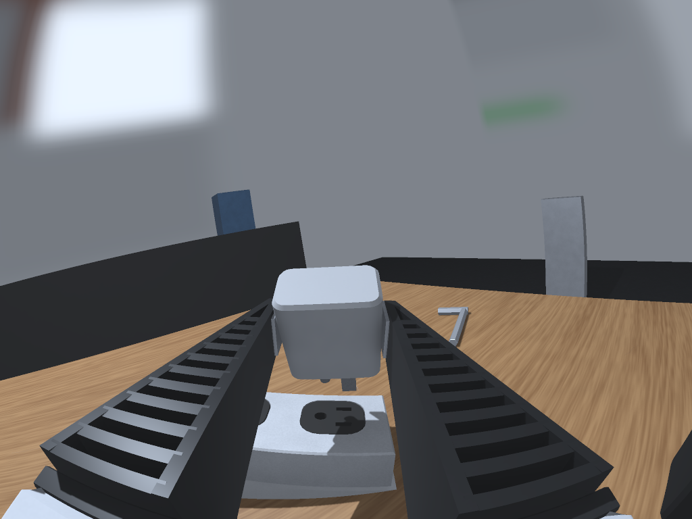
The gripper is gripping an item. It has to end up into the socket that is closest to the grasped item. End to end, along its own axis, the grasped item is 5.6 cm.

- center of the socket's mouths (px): (332, 416)
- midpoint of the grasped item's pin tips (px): (338, 379)
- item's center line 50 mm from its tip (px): (328, 298)
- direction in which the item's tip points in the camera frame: [0.05, 0.83, 0.55]
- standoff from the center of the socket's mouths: 19.2 mm
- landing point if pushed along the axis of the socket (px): (337, 412)
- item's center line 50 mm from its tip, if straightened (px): (339, 273)
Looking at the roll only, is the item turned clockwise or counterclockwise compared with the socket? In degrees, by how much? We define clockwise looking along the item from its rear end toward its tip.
0°
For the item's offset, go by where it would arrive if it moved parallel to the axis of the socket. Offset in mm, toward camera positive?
-3.3 mm
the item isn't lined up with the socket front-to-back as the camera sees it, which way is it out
back, away from the camera
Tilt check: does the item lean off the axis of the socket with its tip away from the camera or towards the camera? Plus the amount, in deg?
away, 26°
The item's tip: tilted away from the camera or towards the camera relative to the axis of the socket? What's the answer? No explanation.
away
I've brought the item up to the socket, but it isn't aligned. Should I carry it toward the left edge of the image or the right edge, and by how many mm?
The left edge, 2.3 mm
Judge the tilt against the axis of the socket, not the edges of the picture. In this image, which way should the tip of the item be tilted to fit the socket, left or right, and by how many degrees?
Left, 4 degrees
